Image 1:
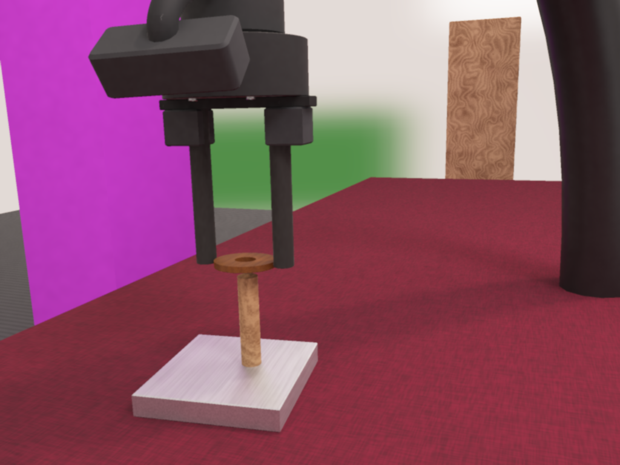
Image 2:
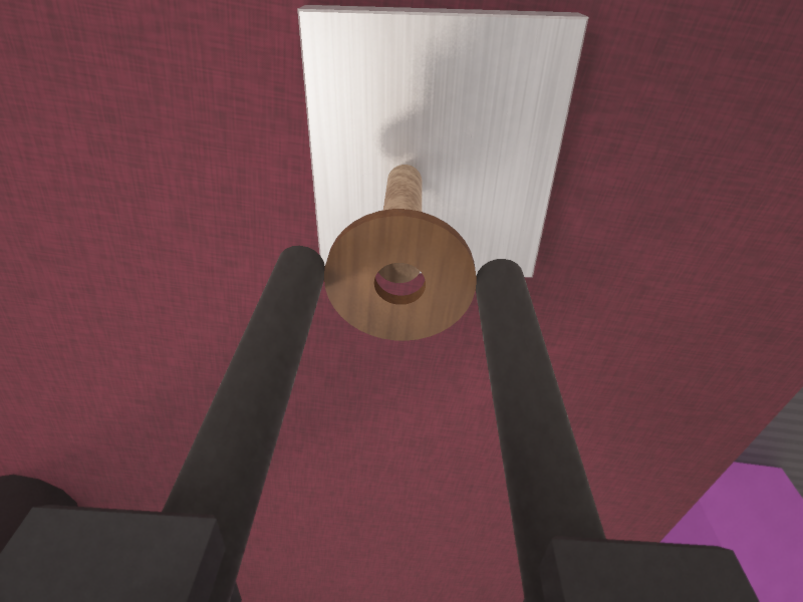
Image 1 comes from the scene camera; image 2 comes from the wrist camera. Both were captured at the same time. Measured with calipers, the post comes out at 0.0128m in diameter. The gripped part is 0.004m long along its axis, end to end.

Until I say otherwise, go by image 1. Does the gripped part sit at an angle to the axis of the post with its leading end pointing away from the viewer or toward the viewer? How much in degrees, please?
Toward, 1 deg
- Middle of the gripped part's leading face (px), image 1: [245, 265]
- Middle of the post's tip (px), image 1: [247, 275]
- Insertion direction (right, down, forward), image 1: [0.02, 0.98, 0.21]
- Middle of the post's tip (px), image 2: [398, 263]
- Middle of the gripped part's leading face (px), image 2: [400, 275]
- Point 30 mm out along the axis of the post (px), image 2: [393, 334]
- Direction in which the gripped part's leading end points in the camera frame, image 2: [0.04, -0.61, 0.79]
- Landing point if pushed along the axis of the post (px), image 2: [401, 262]
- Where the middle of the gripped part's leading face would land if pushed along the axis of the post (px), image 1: [246, 276]
